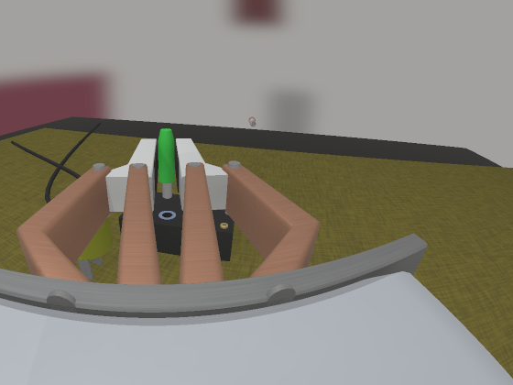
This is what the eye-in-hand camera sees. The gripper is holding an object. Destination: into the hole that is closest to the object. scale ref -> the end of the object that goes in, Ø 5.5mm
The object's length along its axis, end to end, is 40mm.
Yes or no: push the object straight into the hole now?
Yes. It's lined up and straight, so slide it straight in.
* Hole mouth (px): [167, 215]
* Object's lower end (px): [167, 197]
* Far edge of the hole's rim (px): [167, 212]
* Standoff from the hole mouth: 1.20 cm
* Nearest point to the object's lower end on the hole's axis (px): [166, 197]
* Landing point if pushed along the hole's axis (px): [167, 214]
